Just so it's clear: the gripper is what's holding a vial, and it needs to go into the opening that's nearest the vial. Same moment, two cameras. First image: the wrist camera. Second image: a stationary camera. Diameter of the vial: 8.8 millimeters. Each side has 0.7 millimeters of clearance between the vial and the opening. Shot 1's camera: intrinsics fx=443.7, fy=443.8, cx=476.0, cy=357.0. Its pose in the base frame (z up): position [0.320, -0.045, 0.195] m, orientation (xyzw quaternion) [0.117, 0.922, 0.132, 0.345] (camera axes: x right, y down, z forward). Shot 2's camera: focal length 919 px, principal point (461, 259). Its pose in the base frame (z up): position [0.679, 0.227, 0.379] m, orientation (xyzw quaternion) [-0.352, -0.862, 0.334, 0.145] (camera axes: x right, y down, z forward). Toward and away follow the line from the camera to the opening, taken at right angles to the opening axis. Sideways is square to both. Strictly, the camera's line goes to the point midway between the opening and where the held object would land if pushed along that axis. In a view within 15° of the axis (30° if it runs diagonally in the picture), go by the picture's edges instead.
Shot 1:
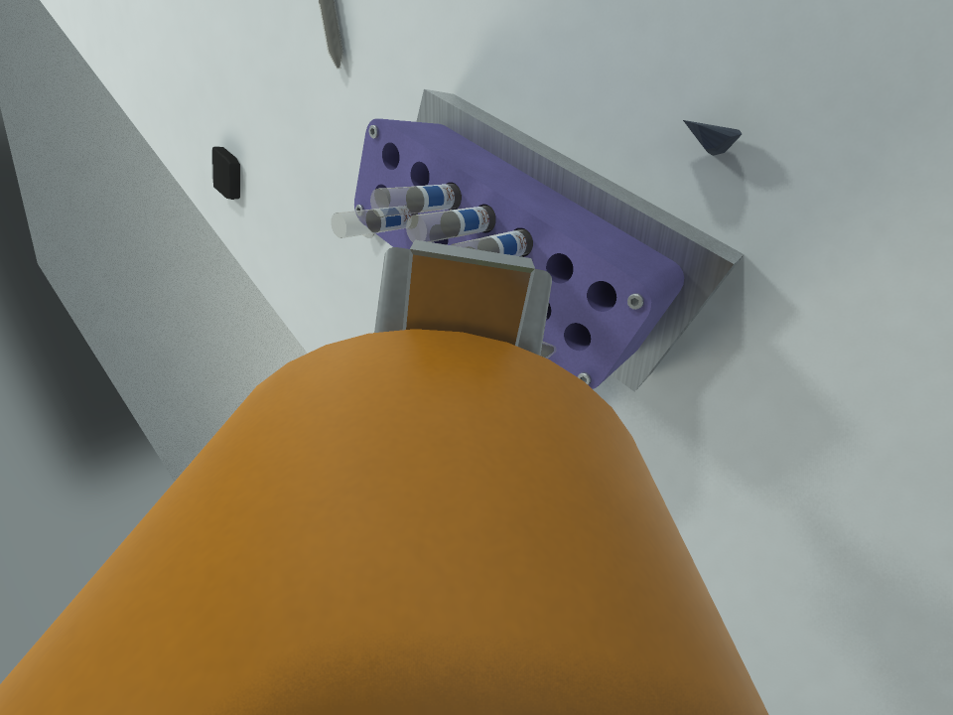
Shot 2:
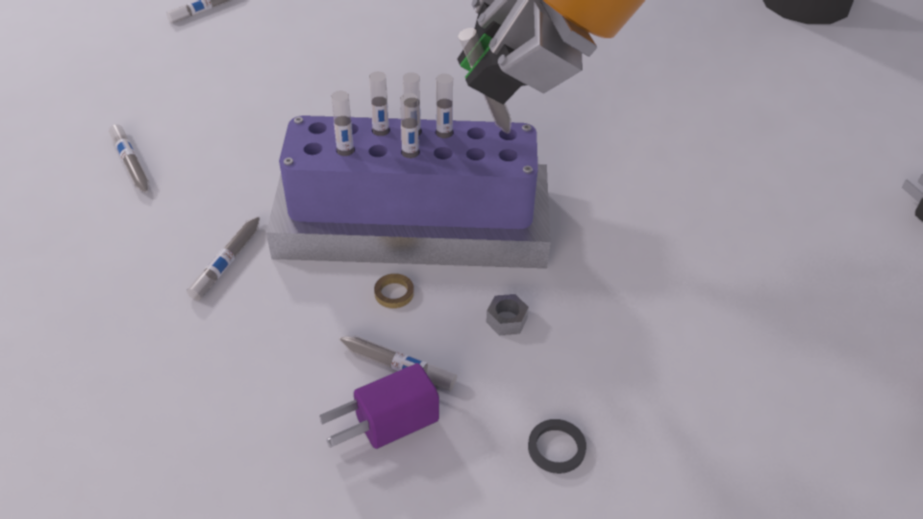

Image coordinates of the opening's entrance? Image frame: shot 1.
(577, 336)
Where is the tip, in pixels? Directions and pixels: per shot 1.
(554, 349)
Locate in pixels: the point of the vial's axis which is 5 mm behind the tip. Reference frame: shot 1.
(542, 351)
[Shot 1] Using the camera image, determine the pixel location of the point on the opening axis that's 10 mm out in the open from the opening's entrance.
(563, 345)
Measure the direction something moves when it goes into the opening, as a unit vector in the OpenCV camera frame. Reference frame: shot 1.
[0.60, -0.32, 0.73]
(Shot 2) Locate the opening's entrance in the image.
(508, 155)
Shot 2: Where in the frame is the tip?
(508, 132)
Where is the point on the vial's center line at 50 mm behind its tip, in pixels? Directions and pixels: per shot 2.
(476, 57)
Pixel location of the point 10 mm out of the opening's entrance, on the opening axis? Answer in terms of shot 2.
(509, 140)
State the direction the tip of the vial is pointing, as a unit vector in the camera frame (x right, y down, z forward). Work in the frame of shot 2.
[0.33, 0.61, 0.72]
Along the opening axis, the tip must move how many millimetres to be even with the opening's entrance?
16 mm
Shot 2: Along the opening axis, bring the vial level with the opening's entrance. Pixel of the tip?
(506, 155)
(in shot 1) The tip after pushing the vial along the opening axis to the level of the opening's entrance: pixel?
(575, 335)
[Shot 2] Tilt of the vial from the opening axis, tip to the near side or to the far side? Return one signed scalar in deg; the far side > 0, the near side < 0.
+4
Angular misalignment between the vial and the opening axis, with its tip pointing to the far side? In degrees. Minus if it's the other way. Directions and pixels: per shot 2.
+4
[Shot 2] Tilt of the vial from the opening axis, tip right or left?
right
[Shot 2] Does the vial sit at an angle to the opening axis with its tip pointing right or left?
right
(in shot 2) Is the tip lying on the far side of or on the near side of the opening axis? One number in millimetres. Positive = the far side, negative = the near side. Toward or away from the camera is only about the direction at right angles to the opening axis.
0
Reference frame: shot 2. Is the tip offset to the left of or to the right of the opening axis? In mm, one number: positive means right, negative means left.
-1
